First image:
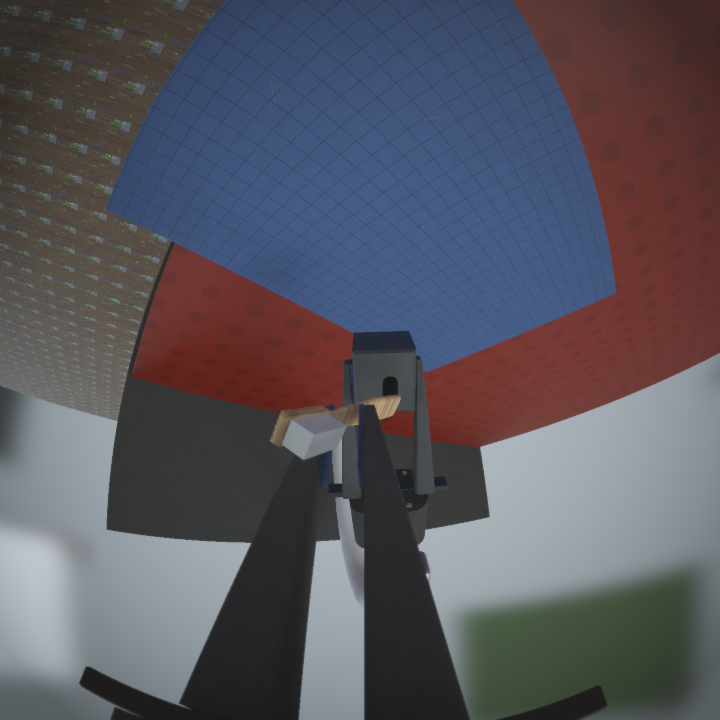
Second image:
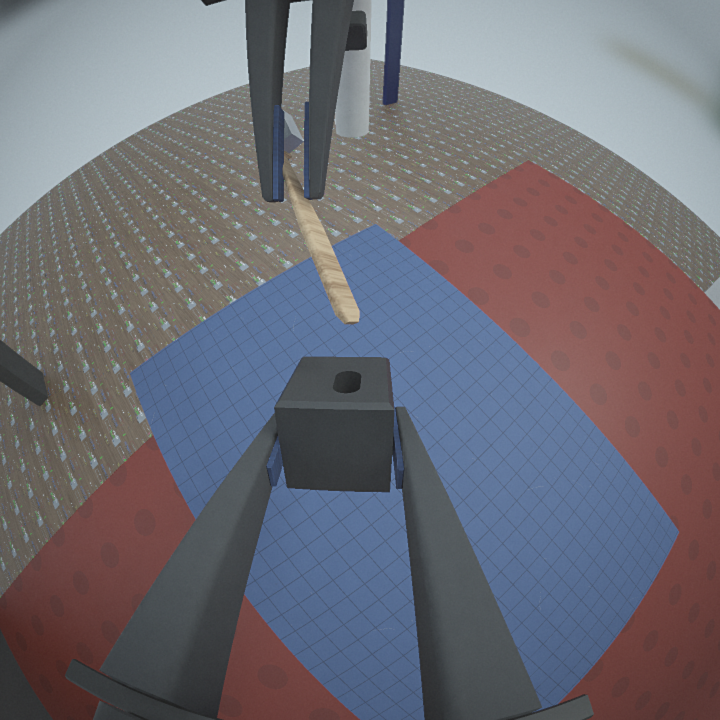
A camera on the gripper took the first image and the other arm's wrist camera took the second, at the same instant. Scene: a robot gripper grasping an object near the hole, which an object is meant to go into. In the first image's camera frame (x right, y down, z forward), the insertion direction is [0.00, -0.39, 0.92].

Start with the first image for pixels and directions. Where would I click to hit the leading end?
(396, 404)
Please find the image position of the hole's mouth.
(390, 389)
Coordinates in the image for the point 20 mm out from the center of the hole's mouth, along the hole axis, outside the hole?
(392, 405)
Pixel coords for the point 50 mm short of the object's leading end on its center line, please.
(360, 412)
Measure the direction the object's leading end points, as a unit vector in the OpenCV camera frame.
[0.41, 0.04, 0.91]
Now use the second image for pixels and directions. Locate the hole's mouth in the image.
(347, 381)
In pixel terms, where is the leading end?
(352, 322)
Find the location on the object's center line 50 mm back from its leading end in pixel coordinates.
(305, 211)
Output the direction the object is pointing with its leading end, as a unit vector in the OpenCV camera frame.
[0.38, 0.92, -0.09]
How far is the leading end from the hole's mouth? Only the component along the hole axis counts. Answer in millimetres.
22.2 mm
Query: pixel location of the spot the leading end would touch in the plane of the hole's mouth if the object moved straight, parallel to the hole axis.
(352, 379)
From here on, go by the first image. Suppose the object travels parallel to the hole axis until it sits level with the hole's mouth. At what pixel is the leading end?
(393, 387)
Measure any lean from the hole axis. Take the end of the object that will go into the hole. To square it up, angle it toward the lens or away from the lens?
Toward the lens
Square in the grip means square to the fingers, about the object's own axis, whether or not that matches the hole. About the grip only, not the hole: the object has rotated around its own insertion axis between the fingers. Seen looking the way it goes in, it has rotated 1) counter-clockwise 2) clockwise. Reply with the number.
2
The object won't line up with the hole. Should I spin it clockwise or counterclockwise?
Spin it 22° counterclockwise.
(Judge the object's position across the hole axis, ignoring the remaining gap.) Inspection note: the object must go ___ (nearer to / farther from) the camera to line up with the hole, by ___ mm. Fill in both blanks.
Farther from, 1.2 mm
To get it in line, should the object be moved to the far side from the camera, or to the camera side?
To the far side from the camera, 1.2 mm.
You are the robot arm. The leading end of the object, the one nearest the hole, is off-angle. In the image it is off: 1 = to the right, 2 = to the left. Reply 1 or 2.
1
